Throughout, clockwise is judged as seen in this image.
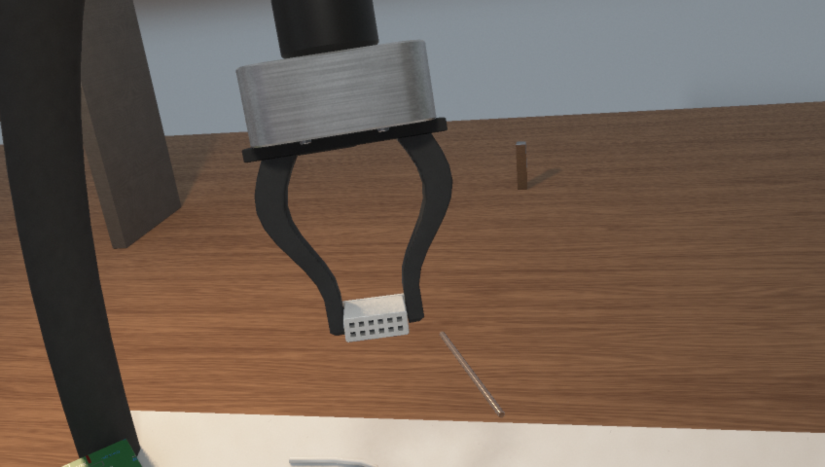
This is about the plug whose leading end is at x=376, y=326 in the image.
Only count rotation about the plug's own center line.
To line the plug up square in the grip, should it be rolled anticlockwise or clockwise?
Anticlockwise
